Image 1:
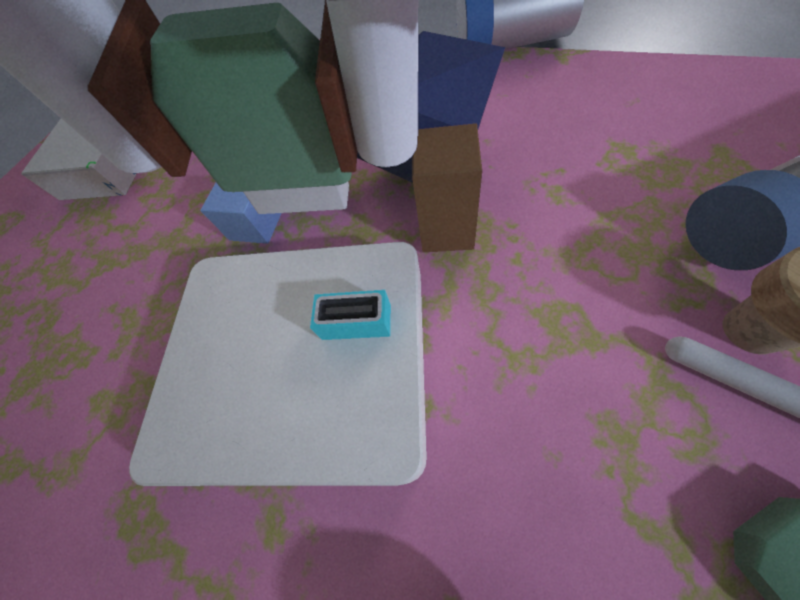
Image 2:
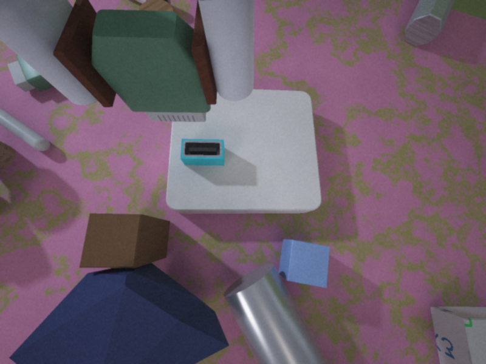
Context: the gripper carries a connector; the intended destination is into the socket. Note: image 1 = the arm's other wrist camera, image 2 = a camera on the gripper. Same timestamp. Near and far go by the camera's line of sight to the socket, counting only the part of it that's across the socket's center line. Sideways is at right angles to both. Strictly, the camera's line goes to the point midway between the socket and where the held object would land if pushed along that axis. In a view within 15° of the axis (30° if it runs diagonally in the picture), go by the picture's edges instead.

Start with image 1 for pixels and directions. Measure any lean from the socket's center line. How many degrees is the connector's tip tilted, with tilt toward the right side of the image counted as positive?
-2.0°
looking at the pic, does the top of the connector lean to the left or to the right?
right
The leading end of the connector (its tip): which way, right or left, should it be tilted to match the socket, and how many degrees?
Right, 2.0°
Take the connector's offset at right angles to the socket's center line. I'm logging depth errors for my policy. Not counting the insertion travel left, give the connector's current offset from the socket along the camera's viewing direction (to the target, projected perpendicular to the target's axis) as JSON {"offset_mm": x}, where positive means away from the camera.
{"offset_mm": 4}
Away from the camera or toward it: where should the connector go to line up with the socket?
Toward it
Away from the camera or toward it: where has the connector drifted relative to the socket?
Away from it
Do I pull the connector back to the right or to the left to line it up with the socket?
left
